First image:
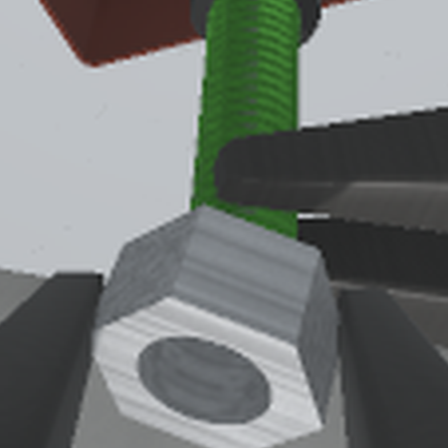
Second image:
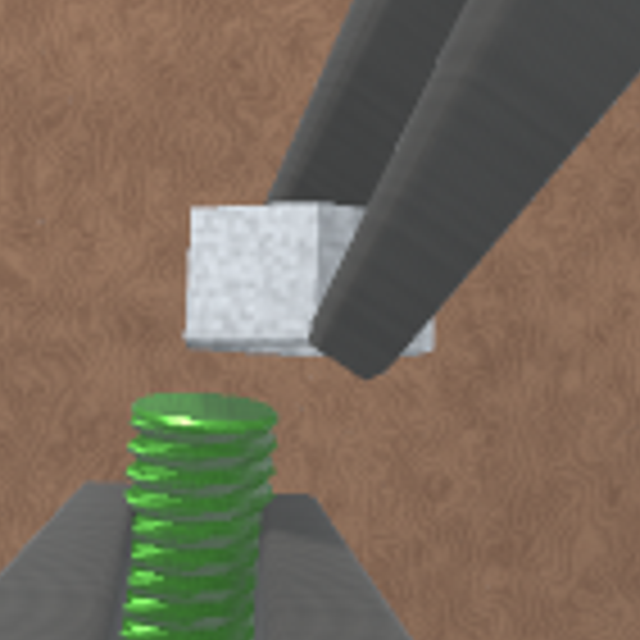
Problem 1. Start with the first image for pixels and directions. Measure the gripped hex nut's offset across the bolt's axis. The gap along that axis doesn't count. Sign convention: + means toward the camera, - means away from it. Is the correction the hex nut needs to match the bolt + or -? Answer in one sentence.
The correction is -.
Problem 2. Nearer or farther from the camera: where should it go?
farther
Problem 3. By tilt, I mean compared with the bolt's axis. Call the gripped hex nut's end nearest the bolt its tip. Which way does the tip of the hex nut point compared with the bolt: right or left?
Right
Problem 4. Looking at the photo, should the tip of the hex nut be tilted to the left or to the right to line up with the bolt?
To the left.
